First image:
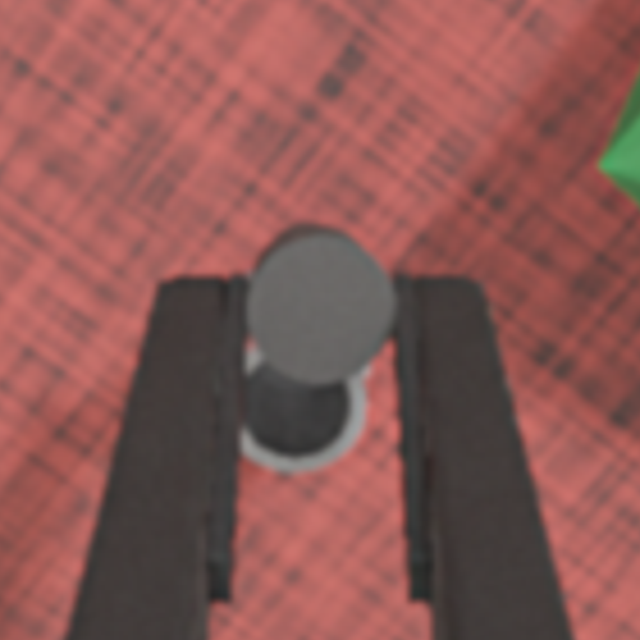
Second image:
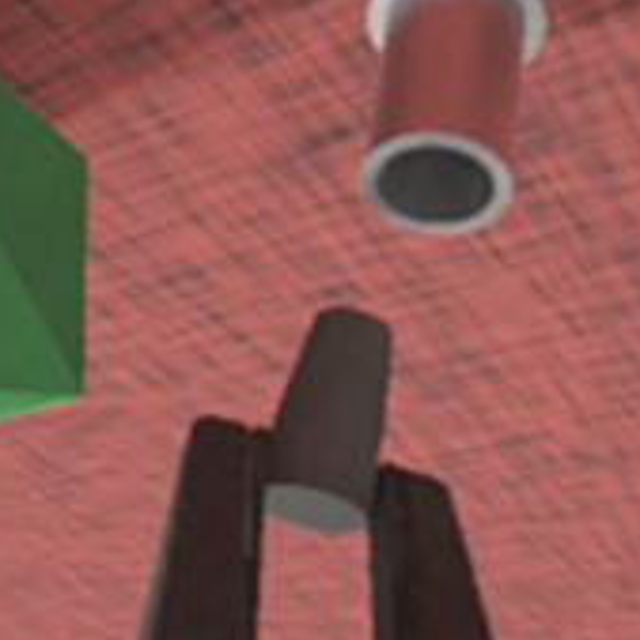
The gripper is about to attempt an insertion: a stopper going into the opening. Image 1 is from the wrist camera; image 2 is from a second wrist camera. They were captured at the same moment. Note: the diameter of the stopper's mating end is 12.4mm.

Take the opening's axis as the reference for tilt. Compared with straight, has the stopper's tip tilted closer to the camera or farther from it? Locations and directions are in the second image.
Closer to the camera.
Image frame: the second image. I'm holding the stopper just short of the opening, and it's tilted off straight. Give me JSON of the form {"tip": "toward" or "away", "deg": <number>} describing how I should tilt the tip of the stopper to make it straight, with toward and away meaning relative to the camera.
{"tip": "away", "deg": 4}
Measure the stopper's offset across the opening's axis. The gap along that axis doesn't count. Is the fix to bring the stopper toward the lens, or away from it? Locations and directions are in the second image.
Toward the lens, 16.7 mm.
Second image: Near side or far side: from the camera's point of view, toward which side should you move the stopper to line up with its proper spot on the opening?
Near side
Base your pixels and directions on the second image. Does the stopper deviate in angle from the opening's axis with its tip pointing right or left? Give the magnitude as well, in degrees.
5° right
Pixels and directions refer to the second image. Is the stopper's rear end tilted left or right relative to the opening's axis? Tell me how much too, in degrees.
5° left
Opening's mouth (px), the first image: [294, 405]
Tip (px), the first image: [308, 268]
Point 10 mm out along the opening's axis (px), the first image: [293, 437]
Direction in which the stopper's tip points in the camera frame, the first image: [-0.06, -0.16, 0.98]
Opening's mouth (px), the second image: [435, 186]
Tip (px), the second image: [353, 328]
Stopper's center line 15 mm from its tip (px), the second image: [324, 443]
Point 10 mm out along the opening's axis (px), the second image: [425, 262]
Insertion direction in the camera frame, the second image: [0.14, -0.88, 0.46]
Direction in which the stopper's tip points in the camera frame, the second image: [0.22, -0.89, 0.39]
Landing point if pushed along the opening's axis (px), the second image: [362, 270]
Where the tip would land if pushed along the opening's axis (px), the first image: [309, 249]
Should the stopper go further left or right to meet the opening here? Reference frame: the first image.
left
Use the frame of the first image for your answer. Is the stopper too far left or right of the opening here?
right
